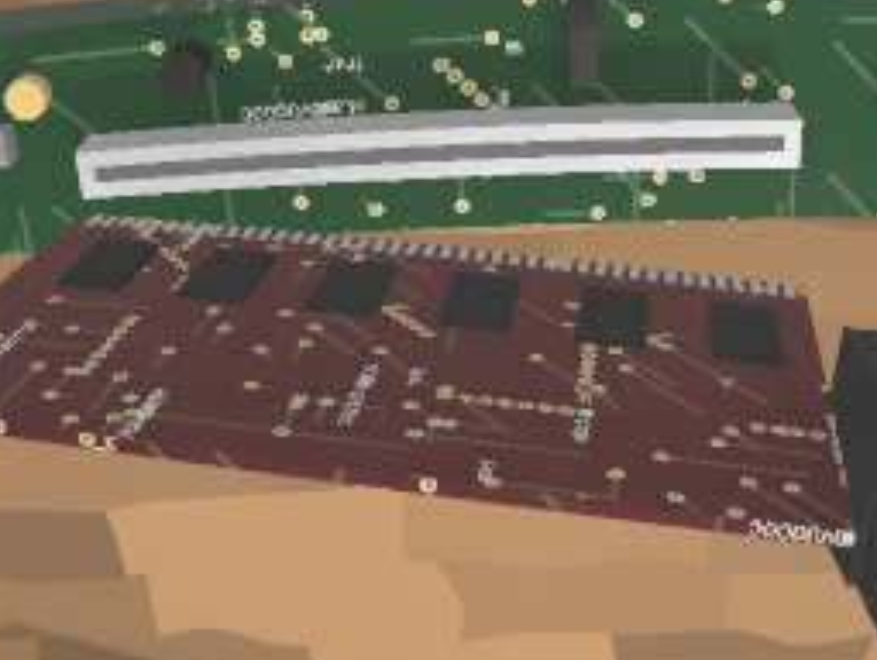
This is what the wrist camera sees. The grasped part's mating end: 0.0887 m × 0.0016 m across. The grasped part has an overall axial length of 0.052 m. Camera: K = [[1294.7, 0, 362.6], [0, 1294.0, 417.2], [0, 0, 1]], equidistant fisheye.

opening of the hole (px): (435, 153)
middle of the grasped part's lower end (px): (429, 249)
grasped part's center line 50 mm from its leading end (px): (327, 460)
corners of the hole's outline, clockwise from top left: (105, 166), (772, 136), (771, 152), (107, 181)
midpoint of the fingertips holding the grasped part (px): (353, 409)
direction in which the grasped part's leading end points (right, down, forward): [0.22, -0.47, 0.86]
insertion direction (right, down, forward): [0.07, -0.53, 0.84]
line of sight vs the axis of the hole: 21 degrees
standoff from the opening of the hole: 14 mm
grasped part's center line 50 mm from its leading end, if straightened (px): (412, 497)
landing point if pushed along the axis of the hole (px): (432, 202)
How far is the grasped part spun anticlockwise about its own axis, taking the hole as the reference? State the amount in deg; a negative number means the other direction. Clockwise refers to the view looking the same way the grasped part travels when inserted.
-5
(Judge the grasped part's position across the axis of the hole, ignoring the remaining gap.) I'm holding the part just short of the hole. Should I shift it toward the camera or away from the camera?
I should shift it toward the camera.
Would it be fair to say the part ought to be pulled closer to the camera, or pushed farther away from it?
pulled
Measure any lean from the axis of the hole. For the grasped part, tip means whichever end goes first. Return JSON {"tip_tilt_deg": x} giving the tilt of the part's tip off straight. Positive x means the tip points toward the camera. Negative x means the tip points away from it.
{"tip_tilt_deg": -3}
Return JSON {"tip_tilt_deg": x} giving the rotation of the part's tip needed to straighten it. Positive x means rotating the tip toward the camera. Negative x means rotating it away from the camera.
{"tip_tilt_deg": 3}
